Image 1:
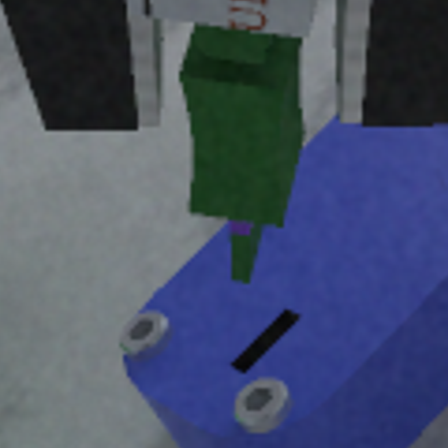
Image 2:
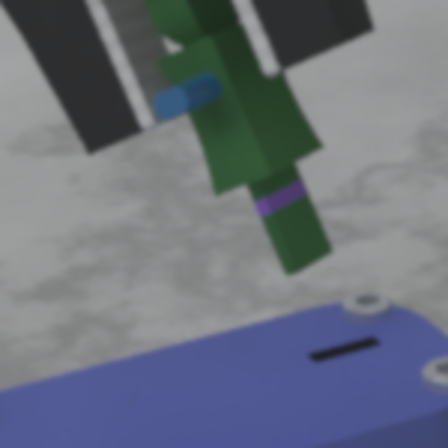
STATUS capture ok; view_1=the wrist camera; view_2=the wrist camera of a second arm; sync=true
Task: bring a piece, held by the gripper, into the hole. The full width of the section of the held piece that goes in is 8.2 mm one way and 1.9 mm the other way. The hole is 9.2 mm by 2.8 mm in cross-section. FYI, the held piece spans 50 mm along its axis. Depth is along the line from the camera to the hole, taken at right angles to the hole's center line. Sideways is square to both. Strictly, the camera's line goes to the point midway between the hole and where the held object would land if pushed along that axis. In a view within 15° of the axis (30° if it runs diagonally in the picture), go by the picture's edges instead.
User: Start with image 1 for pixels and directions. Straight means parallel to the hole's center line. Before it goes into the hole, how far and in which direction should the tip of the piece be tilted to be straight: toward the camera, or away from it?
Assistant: 19° toward the camera
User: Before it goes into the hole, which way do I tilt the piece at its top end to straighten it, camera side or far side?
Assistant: Far side
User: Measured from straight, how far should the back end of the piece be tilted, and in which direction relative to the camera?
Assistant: 19°, away from the camera
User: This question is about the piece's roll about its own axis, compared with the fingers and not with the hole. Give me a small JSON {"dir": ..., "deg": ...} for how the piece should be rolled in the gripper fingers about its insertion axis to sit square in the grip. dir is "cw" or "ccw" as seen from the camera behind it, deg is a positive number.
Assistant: {"dir": "ccw", "deg": 12}
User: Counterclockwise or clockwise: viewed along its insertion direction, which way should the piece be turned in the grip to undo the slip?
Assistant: It should be turned counterclockwise in the grip.
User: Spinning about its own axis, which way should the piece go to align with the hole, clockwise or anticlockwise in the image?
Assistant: It should go clockwise.
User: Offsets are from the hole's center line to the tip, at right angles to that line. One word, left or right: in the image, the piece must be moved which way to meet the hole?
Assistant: left
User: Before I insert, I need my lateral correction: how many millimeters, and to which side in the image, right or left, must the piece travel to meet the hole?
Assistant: 3.3 mm, left
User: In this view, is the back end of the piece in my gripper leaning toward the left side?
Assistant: No
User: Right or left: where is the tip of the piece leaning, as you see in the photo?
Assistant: left
